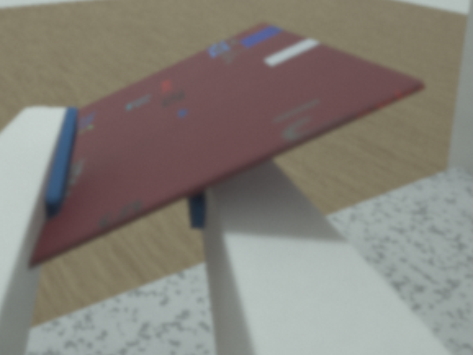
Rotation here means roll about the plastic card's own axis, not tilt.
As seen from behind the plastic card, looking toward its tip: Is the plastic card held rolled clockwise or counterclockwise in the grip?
counterclockwise
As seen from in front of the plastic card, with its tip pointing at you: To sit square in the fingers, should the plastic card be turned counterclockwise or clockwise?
counterclockwise
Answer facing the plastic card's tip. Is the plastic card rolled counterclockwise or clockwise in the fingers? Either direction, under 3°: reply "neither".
clockwise
